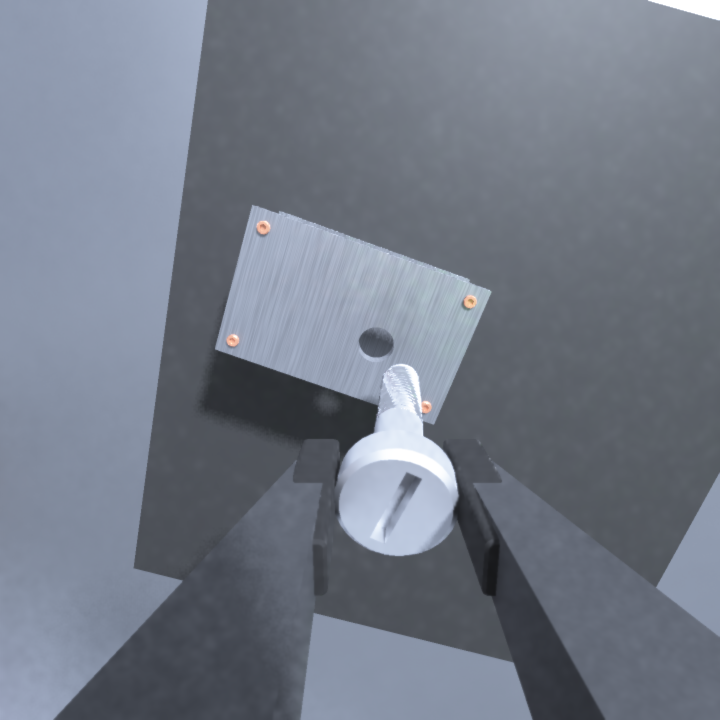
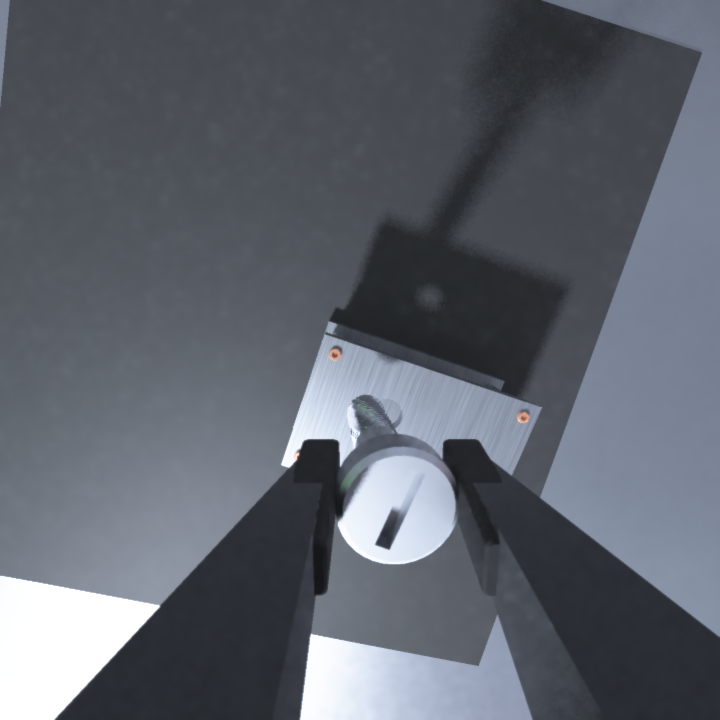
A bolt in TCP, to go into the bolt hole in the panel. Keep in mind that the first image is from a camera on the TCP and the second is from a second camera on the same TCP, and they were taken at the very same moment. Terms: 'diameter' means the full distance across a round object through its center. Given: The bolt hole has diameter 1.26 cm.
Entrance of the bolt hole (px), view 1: (376, 344)
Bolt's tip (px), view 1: (400, 381)
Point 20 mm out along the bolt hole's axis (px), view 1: (374, 360)
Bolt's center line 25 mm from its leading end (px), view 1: (399, 415)
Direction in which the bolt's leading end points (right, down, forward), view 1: [0.10, -0.31, 0.94]
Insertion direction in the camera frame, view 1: [0.05, -0.27, 0.96]
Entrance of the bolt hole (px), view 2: (385, 415)
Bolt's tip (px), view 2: (365, 411)
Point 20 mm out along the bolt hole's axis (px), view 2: (391, 435)
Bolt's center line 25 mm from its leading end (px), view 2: (374, 438)
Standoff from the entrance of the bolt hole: 17.7 mm
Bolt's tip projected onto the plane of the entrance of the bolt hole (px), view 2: (363, 396)
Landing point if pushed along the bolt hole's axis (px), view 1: (398, 365)

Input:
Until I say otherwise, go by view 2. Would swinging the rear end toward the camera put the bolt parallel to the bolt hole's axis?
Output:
No

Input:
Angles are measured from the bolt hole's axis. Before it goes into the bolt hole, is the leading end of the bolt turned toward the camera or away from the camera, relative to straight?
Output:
away

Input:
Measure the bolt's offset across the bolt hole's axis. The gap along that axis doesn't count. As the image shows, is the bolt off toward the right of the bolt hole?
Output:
No

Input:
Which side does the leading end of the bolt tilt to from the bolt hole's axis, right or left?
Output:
Left

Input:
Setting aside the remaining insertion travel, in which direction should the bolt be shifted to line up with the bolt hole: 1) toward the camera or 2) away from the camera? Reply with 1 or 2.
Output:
2
